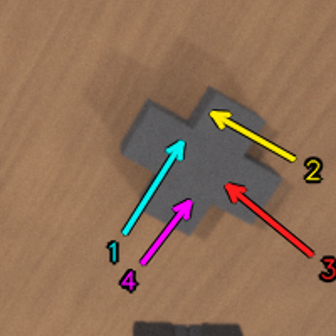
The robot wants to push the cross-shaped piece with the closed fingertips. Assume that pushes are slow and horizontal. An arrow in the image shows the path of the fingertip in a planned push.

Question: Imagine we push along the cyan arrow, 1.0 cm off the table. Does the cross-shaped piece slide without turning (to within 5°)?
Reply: No
